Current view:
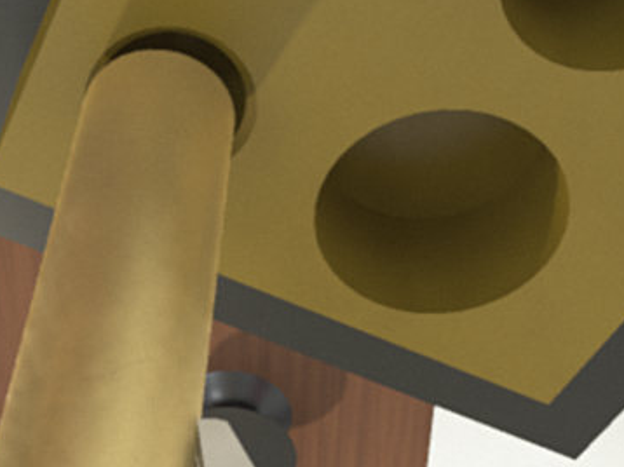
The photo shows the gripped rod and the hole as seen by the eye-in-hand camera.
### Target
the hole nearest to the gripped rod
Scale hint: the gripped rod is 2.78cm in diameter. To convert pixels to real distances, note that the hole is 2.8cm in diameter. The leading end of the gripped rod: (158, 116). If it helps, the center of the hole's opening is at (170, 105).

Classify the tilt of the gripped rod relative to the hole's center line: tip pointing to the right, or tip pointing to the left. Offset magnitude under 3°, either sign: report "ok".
ok
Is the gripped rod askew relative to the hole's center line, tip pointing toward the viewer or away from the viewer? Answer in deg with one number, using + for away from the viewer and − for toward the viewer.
-3
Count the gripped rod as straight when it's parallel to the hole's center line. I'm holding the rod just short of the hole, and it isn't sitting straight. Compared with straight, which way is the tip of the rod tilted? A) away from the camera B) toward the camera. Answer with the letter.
B
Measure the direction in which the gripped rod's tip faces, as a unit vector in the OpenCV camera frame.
[0.14, -0.69, 0.71]
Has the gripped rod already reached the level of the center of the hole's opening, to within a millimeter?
No
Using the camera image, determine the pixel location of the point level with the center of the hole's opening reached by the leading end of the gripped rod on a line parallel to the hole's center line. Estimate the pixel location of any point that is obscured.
(160, 105)
